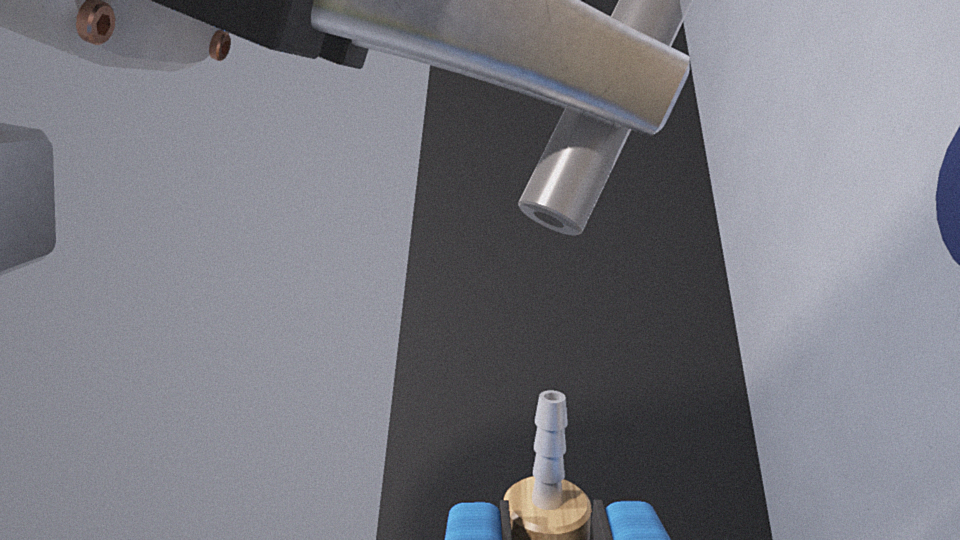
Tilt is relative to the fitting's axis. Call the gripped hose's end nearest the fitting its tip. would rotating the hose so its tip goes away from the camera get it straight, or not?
yes

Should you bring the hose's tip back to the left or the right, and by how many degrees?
The right, 23°

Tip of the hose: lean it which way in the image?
Right

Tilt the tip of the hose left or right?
Right

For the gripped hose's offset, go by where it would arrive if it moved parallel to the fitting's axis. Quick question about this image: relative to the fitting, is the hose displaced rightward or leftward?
It's displaced leftward.

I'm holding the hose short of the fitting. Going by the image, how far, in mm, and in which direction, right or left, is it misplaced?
1.5 mm, left

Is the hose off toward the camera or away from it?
away

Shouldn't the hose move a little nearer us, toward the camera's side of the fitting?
Yes
